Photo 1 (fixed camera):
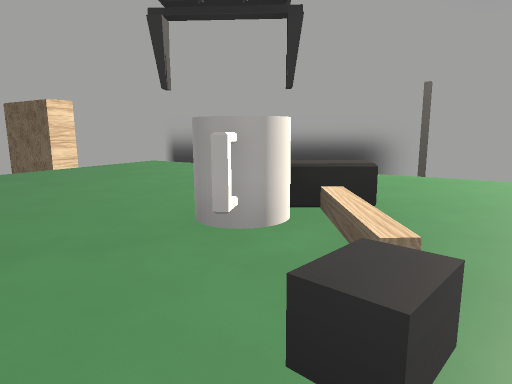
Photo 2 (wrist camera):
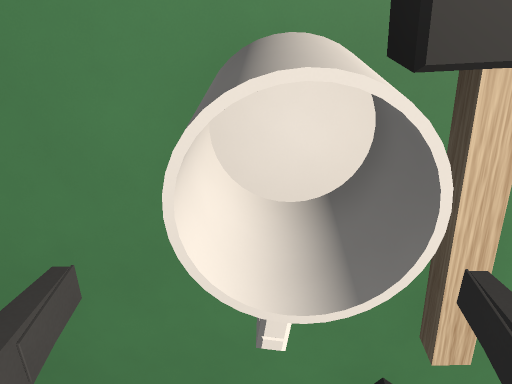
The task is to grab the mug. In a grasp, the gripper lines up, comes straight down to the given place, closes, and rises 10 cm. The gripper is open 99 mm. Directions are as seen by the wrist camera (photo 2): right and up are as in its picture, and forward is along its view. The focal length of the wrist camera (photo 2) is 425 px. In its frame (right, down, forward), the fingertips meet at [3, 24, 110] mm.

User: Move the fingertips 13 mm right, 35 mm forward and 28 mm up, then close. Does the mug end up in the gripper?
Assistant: Yes

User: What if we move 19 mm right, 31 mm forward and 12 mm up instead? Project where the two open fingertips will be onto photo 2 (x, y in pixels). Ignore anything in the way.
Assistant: [174, 225] and [473, 227]

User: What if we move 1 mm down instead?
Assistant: [78, 284] and [460, 288]
